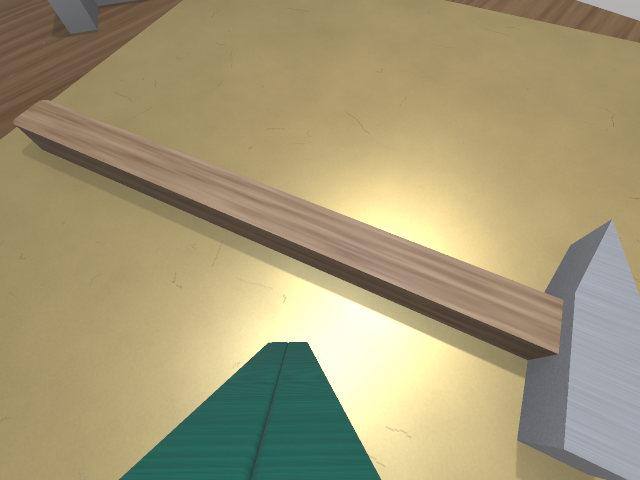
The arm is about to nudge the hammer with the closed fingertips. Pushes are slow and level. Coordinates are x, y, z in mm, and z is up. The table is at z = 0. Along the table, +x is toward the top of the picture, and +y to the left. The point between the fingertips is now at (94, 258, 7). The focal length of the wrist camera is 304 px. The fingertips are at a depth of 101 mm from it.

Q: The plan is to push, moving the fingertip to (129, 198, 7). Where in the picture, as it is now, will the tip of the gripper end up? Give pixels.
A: (449, 253)

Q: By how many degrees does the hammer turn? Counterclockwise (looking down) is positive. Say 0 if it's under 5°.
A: -30
